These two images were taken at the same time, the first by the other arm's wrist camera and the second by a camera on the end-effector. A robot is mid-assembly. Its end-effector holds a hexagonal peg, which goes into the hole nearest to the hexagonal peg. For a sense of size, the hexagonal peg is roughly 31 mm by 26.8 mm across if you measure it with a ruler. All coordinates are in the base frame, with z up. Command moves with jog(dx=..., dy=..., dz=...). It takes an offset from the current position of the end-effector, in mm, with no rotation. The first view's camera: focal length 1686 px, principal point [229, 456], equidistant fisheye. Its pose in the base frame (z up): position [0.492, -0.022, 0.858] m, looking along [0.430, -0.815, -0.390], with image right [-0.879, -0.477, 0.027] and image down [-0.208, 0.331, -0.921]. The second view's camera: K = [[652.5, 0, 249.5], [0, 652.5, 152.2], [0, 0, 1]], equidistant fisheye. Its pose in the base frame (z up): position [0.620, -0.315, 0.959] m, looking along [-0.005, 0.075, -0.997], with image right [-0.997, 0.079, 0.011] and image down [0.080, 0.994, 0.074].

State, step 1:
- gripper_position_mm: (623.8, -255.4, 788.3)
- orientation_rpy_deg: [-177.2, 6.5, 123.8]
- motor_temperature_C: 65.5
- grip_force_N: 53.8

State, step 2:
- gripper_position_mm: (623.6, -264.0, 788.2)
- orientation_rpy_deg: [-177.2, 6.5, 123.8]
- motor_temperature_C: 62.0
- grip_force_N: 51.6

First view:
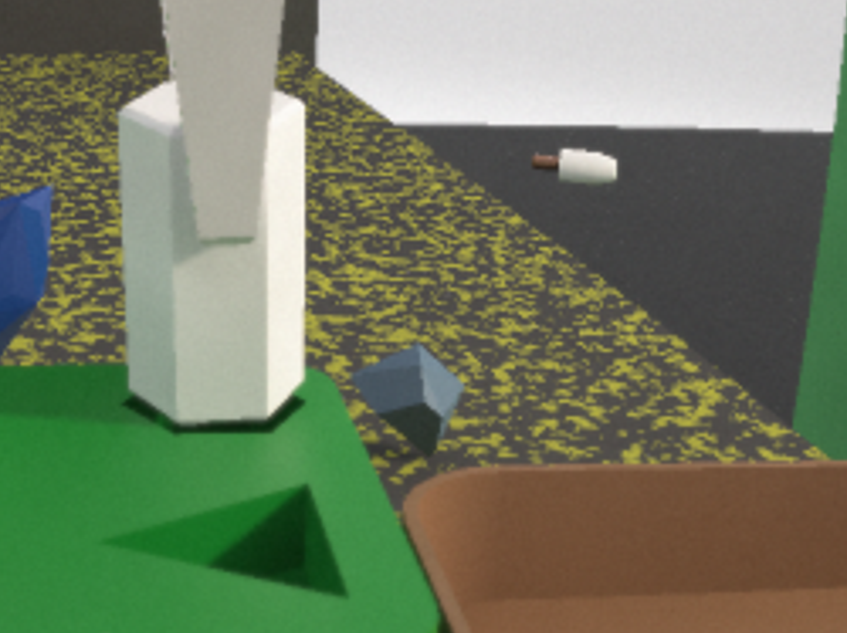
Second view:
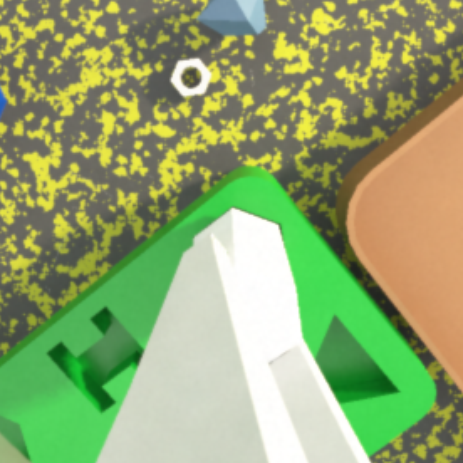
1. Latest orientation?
[-177.2, 6.5, 123.8]
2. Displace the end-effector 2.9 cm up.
jog(dx=0.0, dy=0.0, dz=29.0)
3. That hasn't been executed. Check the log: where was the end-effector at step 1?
(623.8, -255.4, 788.3)
